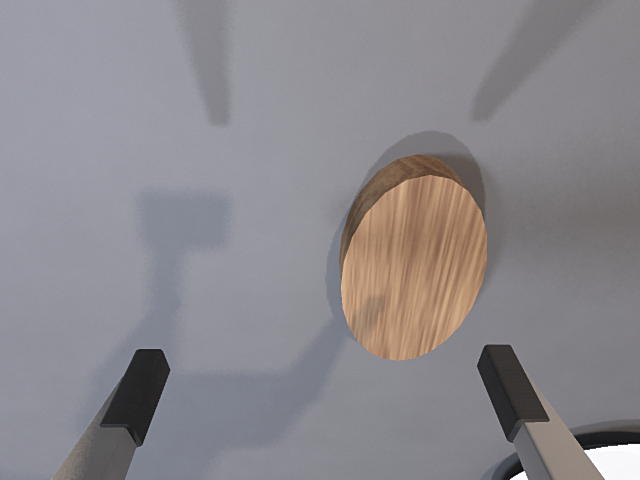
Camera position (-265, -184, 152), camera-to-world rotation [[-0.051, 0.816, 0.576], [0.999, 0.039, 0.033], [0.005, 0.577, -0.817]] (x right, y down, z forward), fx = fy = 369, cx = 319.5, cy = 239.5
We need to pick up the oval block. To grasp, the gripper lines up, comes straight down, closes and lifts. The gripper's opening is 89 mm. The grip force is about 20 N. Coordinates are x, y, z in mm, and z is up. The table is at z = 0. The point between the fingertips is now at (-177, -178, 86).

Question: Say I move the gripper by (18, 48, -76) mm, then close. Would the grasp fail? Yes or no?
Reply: No

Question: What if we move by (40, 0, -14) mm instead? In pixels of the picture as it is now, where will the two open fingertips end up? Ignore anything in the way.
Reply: (200, 393) and (435, 390)

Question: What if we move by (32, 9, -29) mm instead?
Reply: (230, 350) and (452, 347)

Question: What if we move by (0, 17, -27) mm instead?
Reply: (244, 295) and (500, 291)

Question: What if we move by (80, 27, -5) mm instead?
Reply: (270, 469) and (480, 467)
